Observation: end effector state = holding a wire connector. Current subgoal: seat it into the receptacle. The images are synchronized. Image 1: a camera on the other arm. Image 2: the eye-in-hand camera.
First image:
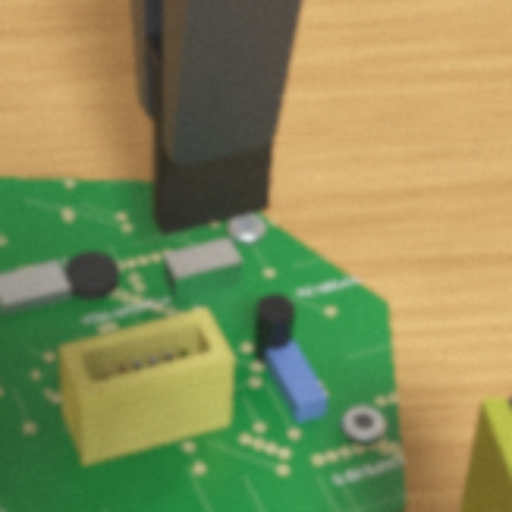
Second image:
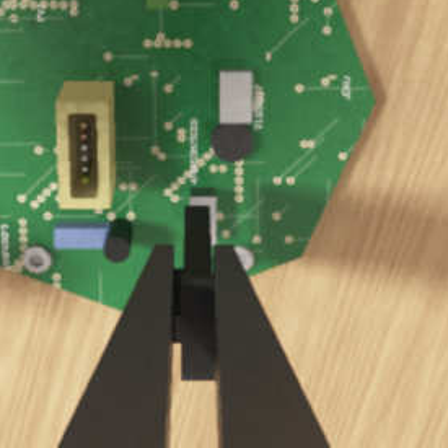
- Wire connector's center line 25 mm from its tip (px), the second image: [197, 317]
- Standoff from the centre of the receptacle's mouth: 1 mm
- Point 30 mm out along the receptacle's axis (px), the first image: [144, 163]
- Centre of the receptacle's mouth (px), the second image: [83, 156]

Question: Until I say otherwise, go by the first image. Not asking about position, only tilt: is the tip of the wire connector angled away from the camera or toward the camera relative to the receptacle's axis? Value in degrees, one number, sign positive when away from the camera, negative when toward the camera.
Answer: 0
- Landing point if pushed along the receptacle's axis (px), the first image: [210, 218]
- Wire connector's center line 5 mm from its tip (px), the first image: [211, 185]
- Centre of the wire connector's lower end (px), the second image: [197, 244]
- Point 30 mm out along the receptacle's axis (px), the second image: [61, 230]
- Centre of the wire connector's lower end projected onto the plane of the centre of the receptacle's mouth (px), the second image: [197, 242]

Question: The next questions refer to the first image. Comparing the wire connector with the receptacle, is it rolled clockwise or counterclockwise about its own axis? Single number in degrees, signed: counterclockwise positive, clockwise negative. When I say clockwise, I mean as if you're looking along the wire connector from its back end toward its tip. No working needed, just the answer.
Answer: 0

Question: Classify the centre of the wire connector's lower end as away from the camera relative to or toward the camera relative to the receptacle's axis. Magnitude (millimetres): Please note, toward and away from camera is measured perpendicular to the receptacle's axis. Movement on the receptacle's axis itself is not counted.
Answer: Away, 24 mm
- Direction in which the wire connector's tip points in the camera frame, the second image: [0.00, -0.24, 0.97]
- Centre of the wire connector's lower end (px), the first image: [210, 214]
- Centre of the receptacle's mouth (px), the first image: [145, 352]

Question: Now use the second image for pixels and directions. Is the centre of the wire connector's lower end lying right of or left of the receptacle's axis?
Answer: Right
